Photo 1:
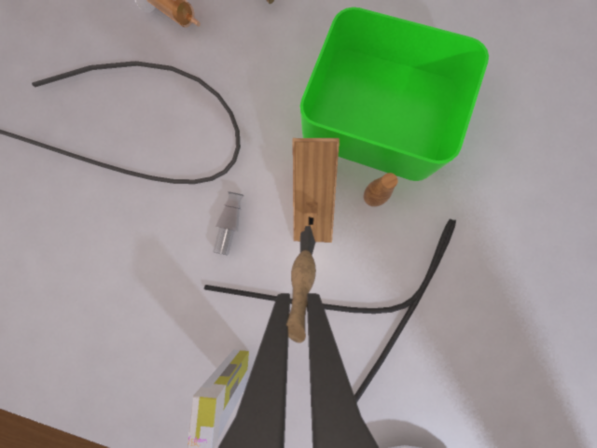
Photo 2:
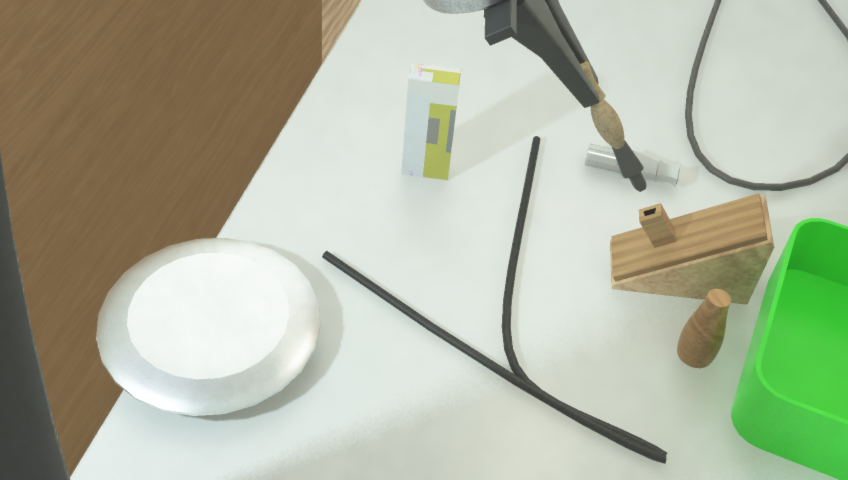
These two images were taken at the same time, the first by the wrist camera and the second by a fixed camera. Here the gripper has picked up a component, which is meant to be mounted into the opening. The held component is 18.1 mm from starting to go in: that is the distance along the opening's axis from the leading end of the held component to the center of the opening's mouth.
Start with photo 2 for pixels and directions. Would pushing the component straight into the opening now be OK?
Not yet. Twist the component 18 degrees clockwise, as seen from its back end. Shift the component 2.7 mm left. Then push it straight in.
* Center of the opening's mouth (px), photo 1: (310, 221)
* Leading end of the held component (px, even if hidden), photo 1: (309, 228)
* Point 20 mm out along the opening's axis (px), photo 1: (310, 232)
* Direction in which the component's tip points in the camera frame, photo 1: [0.10, -0.41, 0.90]
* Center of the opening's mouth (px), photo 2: (649, 212)
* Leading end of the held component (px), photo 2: (642, 189)
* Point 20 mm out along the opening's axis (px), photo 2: (636, 189)
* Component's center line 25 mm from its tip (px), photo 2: (626, 158)
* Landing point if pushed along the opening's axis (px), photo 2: (654, 209)
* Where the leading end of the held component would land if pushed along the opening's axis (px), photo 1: (309, 218)
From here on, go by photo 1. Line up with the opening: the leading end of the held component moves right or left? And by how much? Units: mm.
0.9 mm right
